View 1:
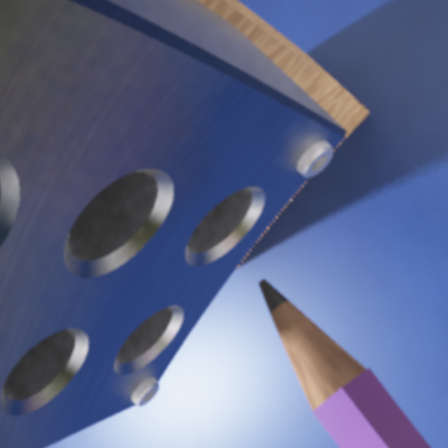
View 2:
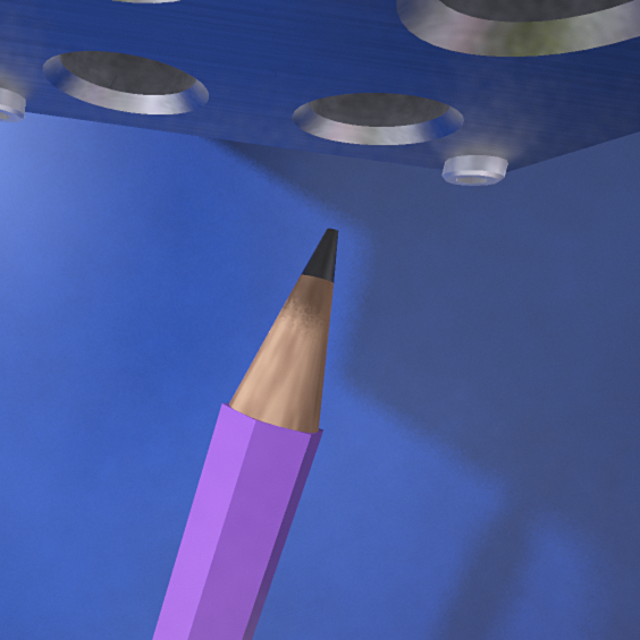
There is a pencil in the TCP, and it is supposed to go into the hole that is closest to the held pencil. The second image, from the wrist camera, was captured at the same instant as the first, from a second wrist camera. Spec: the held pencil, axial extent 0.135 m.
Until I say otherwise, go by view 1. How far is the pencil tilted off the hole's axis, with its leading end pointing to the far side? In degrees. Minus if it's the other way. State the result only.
-1

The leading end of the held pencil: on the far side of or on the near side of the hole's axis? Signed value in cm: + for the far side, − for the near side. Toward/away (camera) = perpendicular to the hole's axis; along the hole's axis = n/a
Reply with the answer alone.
0.10

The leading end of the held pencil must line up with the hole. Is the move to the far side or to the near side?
near side
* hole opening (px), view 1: [225, 227]
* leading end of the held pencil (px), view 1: [261, 281]
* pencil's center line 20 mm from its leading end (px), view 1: [348, 401]
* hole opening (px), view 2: [373, 122]
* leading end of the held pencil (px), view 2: [332, 229]
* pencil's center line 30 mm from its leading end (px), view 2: [239, 522]
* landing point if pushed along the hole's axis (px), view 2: [353, 121]
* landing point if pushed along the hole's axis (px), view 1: [220, 236]

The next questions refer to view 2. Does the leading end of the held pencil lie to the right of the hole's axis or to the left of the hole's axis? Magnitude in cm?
left, 0.17 cm

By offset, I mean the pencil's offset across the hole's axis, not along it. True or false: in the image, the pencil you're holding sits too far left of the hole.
True
